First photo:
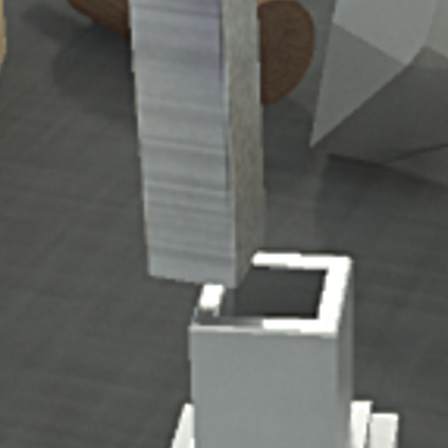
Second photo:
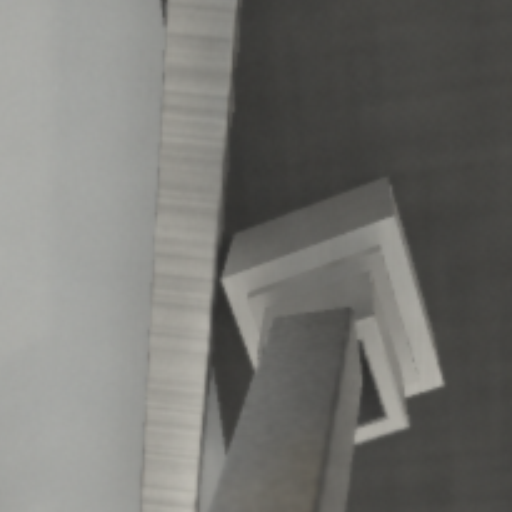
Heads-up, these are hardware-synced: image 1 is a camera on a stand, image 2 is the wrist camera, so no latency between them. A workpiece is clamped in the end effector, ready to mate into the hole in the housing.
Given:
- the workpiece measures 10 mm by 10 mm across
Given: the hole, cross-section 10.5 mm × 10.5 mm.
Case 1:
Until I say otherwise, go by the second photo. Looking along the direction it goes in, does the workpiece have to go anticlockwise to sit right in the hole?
Yes

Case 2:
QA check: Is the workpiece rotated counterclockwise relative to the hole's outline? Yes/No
No

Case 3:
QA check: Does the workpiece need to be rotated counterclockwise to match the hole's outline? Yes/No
Yes

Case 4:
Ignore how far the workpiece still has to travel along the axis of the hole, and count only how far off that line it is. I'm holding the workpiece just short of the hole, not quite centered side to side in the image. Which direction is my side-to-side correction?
Rightward.

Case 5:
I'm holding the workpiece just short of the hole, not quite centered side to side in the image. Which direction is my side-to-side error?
Leftward.

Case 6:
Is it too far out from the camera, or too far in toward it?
Too far in toward the camera, 7 mm.

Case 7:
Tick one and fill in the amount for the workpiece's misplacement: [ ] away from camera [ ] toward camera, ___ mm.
Toward camera, 7 mm

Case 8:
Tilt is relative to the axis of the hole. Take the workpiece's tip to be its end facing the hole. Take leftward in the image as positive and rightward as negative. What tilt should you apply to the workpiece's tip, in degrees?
4°
